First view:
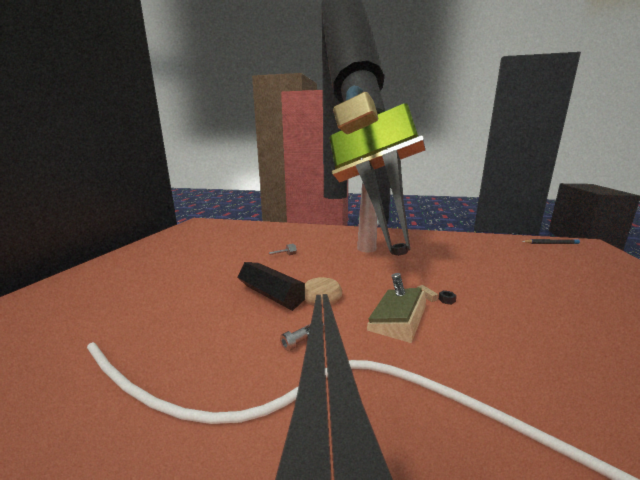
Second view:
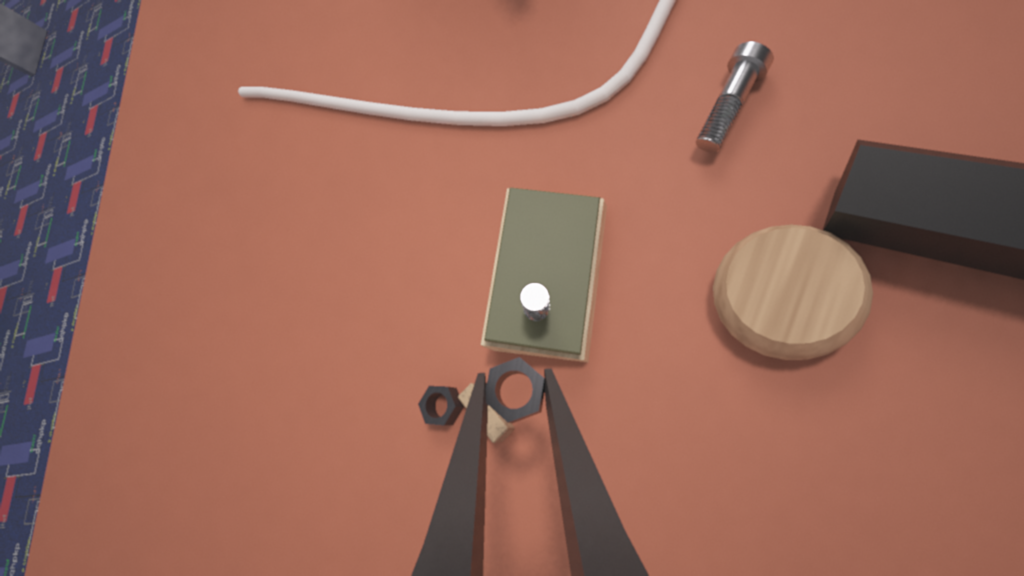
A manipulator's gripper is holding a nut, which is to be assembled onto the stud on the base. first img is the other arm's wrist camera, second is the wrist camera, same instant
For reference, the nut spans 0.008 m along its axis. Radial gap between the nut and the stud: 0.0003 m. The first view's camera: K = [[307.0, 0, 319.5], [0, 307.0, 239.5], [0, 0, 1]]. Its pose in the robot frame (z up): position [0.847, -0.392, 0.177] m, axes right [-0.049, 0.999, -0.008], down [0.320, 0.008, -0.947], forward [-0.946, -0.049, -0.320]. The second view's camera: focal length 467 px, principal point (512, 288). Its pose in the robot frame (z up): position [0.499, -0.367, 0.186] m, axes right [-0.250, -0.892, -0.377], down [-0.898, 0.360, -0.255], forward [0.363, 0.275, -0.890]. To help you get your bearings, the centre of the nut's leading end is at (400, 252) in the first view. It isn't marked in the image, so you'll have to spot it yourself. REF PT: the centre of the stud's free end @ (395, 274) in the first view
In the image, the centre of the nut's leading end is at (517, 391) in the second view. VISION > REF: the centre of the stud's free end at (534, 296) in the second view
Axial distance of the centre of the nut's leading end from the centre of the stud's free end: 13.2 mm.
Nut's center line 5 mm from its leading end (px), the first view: (399, 248)
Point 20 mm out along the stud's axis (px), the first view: (391, 256)
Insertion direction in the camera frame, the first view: [0.28, 0.95, 0.17]
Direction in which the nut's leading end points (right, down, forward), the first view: [0.23, 0.93, 0.27]
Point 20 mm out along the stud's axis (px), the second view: (532, 283)
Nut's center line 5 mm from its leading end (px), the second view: (515, 390)
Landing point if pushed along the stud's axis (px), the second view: (520, 392)
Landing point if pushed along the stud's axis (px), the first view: (403, 263)
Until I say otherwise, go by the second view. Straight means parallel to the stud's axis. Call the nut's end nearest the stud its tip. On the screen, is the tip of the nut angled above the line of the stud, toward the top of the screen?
No
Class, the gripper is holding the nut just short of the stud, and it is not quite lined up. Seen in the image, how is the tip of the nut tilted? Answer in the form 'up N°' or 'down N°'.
down 5°
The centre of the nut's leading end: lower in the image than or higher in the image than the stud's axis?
Lower
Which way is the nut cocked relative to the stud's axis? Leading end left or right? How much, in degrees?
Right, 4°
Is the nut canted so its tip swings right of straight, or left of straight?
Right
